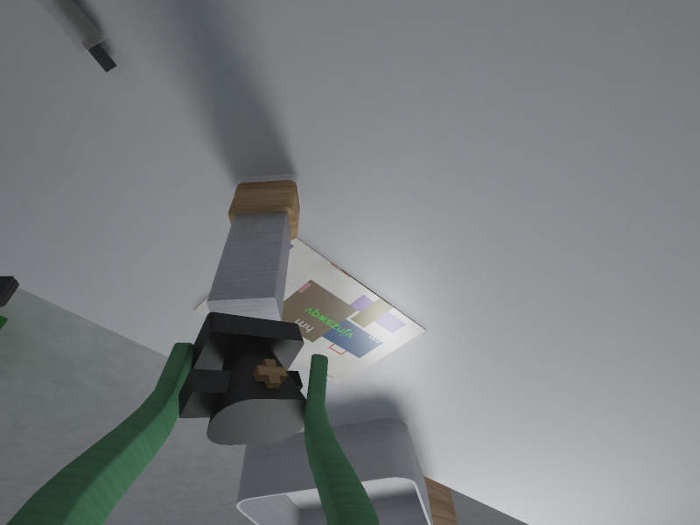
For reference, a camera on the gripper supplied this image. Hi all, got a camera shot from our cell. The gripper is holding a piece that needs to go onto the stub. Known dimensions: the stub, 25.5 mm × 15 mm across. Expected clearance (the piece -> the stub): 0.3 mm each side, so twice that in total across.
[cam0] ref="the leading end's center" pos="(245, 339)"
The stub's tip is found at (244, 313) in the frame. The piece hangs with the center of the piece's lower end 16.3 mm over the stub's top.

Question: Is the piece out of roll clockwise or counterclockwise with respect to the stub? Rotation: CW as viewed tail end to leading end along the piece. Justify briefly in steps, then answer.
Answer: Across its leading end, its midline runs from (198, 334) to (287, 343)
Matched to the stub, that would run from (197, 352) to (290, 326)
So it's rolled about 33° clockwise
Final answer: clockwise
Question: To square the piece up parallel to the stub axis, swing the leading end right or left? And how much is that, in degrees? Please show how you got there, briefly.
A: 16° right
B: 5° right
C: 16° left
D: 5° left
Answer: Leading end at (245, 339)
30 mm back along its center line: (260, 417)
If it were straight, that would be at (229, 422)
The difference has a component of 30.1 px right
At about 3.57 px/mm, that's 30.1 / 3.57 = 8.4 mm
Its tail end leans asin(8.4 / 30) = 16° that way, so its leading end points left
Final answer: A
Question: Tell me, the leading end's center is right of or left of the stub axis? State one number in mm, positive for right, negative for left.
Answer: 2.0
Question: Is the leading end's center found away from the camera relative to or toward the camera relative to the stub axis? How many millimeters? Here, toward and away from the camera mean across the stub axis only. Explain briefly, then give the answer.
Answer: Leading end at (245, 339), stub at (244, 313)
Gap along the axis ≈ 16.3 mm
Pushed straight on, it lands at (252, 304)
Its miss has a component of 9.6 px toward the camera
Scale that way ≈ 1.83 px/mm
Offset = 9.6 / 1.83 = 5.2 mm
Final answer: toward, 5.2 mm
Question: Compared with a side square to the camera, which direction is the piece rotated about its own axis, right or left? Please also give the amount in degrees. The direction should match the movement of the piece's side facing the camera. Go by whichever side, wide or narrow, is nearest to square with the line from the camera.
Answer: right, 28°
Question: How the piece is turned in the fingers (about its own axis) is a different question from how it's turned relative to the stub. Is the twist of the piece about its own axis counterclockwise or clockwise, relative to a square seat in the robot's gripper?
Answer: clockwise
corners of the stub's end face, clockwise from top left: (205, 301), (275, 297), (281, 324), (216, 328)
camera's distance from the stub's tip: 15.9 cm
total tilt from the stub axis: 17°
